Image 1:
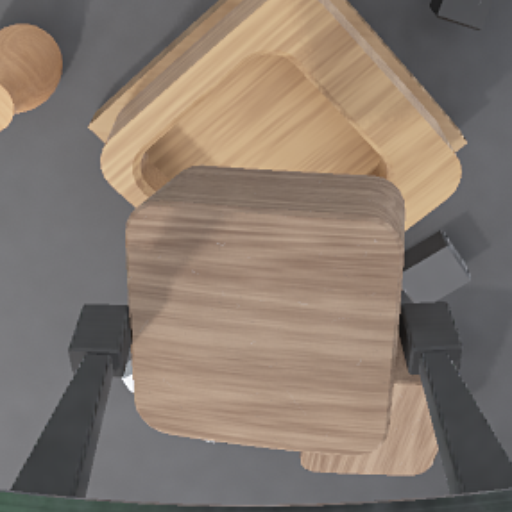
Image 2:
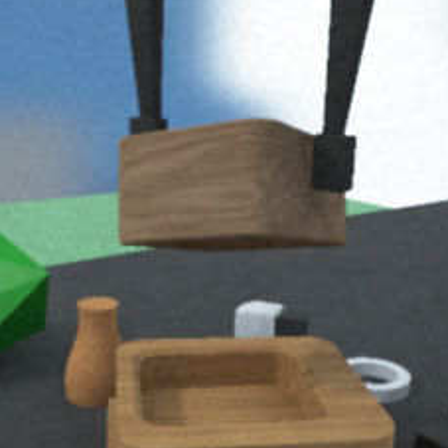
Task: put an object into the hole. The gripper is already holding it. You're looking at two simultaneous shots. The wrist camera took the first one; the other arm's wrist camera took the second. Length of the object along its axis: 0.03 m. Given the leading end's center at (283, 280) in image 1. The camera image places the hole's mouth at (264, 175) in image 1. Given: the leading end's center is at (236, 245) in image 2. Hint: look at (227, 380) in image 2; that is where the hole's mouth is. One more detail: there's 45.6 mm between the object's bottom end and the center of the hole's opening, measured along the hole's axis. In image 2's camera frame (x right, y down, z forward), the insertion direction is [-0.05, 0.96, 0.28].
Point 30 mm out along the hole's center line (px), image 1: (267, 232)
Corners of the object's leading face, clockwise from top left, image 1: (174, 165), (403, 179), (388, 384), (179, 364)
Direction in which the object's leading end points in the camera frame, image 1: [0.16, -0.12, 0.98]
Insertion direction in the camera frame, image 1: [-0.04, -0.34, 0.94]
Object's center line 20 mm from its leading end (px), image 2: (235, 177)
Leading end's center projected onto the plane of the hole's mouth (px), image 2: (230, 386)
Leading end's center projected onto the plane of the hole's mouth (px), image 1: (277, 186)
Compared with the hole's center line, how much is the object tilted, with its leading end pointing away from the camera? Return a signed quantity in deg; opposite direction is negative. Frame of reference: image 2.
-17.4
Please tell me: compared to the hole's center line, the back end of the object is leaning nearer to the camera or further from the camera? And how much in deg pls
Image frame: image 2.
17.4 deg further
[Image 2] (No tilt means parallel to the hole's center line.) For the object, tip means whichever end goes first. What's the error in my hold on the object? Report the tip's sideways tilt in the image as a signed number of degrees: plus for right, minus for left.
3.0°
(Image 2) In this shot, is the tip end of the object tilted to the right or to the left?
It's tilted to the right.
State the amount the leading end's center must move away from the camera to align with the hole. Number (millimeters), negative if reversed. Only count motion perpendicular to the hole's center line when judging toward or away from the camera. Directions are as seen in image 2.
5.0
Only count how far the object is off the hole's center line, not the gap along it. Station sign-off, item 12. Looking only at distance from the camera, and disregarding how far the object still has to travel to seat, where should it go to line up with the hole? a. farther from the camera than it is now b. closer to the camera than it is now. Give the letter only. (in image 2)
a
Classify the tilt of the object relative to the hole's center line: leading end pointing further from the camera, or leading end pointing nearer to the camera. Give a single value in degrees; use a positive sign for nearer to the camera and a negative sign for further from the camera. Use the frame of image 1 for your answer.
-13.7
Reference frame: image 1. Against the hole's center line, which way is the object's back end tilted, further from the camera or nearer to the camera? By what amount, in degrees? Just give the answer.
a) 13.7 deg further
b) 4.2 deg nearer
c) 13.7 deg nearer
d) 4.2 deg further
c
